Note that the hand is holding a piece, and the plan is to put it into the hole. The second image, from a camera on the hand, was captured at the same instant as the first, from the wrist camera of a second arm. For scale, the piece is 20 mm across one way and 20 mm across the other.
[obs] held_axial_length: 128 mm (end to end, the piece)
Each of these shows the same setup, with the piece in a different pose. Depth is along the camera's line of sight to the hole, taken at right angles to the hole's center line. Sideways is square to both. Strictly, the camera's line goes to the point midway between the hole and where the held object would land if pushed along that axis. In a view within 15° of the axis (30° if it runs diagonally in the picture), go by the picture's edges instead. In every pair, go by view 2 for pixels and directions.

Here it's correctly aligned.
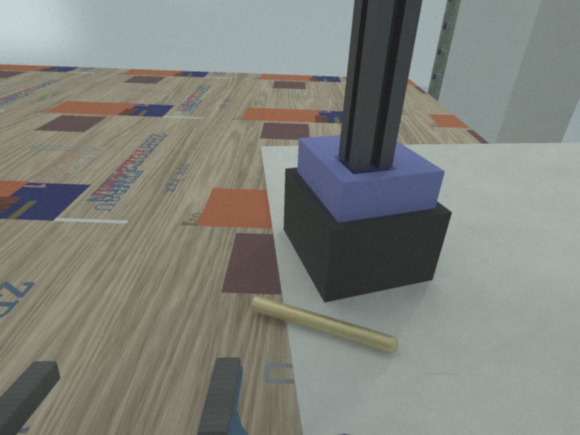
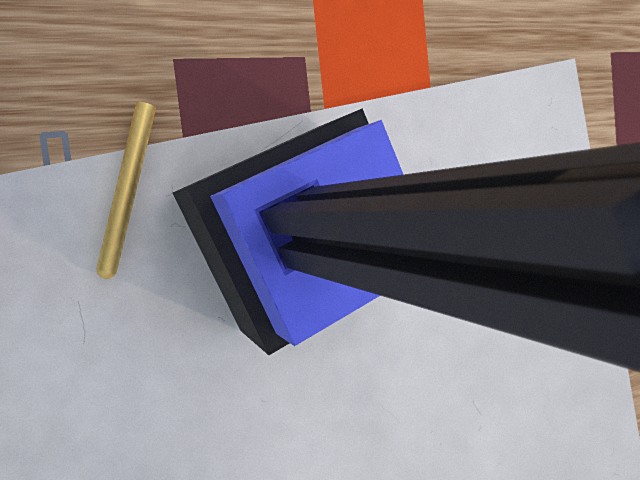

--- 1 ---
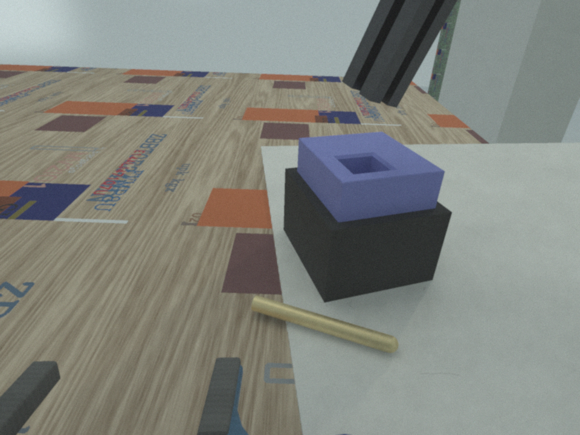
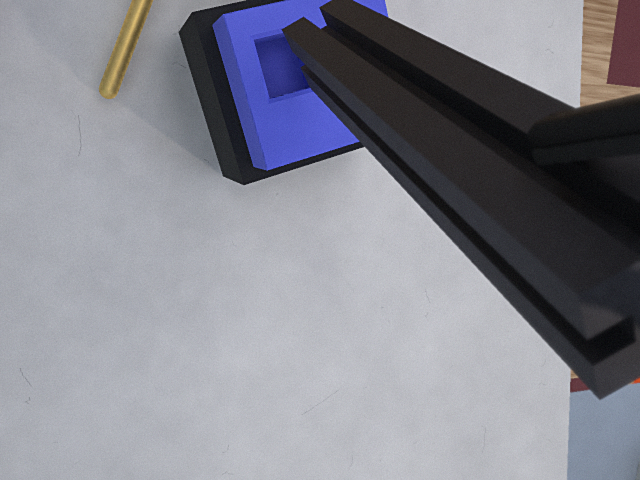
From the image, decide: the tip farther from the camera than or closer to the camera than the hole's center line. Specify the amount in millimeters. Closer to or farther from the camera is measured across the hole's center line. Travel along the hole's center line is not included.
Farther, 1.2 mm
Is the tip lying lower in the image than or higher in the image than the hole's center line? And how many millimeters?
Higher, 1.7 mm
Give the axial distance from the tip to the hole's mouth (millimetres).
33.5 mm

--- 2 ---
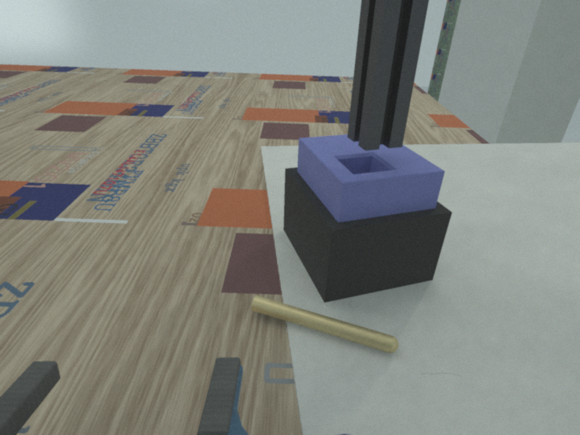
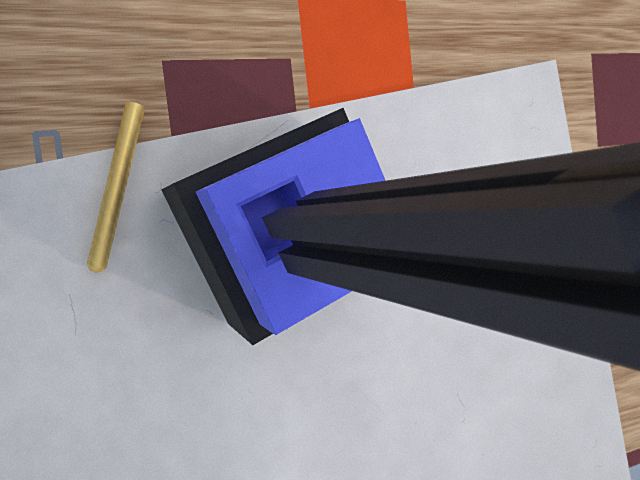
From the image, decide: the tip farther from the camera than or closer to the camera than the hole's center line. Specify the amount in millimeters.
Farther, 3.7 mm
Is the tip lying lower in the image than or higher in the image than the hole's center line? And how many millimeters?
Lower, 3.4 mm
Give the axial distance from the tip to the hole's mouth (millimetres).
9.9 mm

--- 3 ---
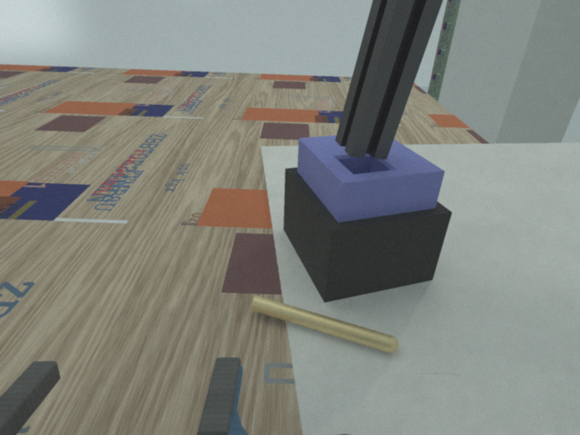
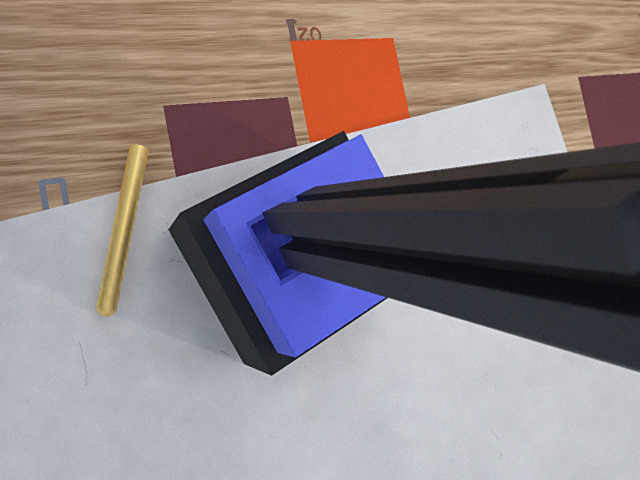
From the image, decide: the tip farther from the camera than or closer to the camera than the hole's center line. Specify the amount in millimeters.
Farther, 2.2 mm
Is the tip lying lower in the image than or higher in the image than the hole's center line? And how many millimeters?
Higher, 2.2 mm
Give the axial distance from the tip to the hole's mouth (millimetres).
6.1 mm

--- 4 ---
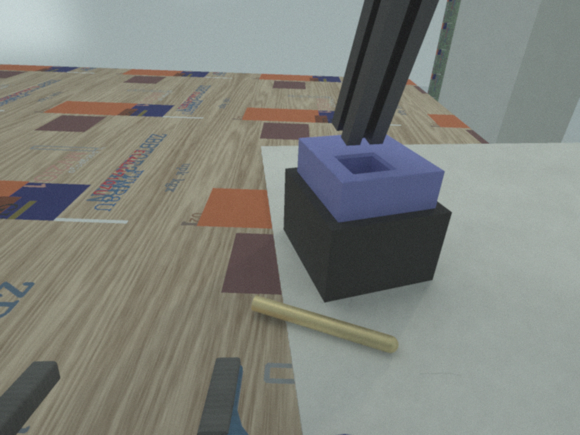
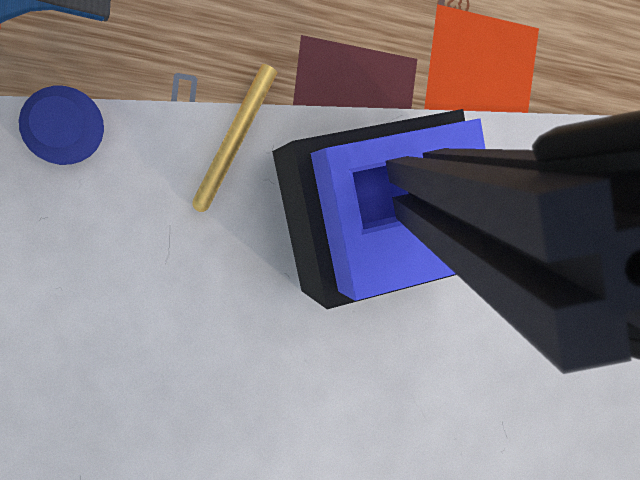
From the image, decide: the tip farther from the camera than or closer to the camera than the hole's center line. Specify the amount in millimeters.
Farther, 7.0 mm
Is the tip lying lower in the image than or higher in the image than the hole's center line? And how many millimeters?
Higher, 3.5 mm
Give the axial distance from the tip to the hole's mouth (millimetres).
13.0 mm
